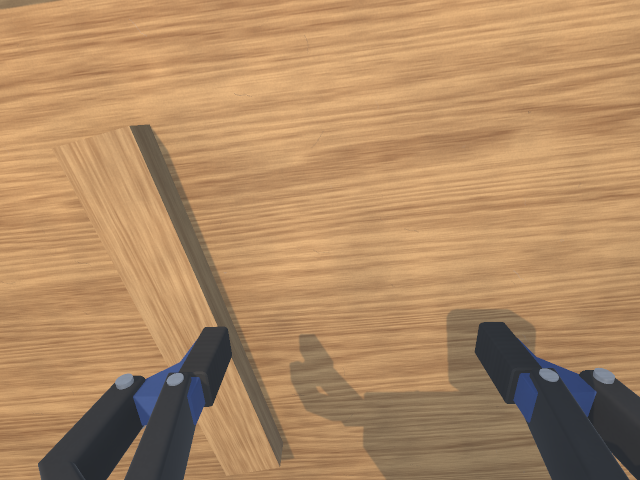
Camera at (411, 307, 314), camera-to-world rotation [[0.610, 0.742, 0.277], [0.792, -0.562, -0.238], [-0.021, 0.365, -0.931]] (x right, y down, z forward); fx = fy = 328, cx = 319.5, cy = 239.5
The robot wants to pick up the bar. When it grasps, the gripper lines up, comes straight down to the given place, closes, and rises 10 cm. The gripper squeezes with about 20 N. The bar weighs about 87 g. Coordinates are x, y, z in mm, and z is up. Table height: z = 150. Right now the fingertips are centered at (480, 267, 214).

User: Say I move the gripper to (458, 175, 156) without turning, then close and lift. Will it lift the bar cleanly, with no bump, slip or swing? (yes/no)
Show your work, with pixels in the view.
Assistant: Open fingertips: (119, 329) and (272, 326)
Their height above the table: 6 mm
Way in: clear.
The fingers overlap it by 12 mm from their tips.
Width at the pads: 40 mm
Once gripped, the pads press on it about 10° from head-on.
Weight: about 87 g
Center of mass: (194, 330), 1 mm horizontally from the middle of where it's gripped
The pads can hold that.
Answer: yes

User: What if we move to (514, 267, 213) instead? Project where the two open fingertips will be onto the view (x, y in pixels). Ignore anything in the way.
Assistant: (288, 394) and (515, 392)

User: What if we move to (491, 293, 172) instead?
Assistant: (308, 274) and (499, 270)

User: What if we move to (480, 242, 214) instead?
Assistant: (185, 371) and (419, 368)
